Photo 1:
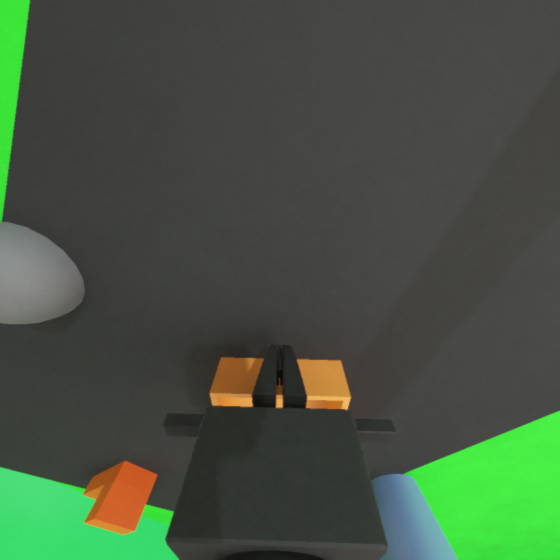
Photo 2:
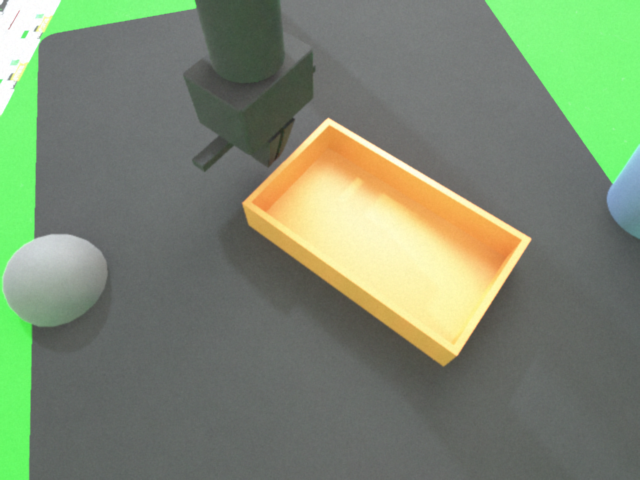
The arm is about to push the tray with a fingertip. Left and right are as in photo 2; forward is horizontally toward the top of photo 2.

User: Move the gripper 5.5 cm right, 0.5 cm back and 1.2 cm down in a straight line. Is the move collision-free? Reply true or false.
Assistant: false
